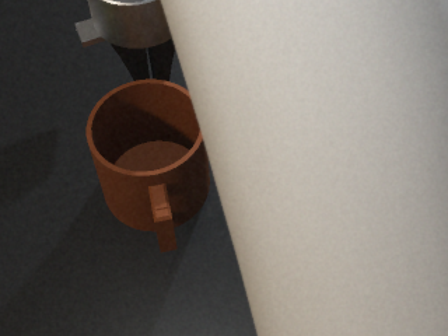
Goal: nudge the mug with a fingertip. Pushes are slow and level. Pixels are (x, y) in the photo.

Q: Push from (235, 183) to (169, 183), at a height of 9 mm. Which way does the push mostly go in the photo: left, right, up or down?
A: left

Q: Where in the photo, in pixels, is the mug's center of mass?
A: (153, 167)

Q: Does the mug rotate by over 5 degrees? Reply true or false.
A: false
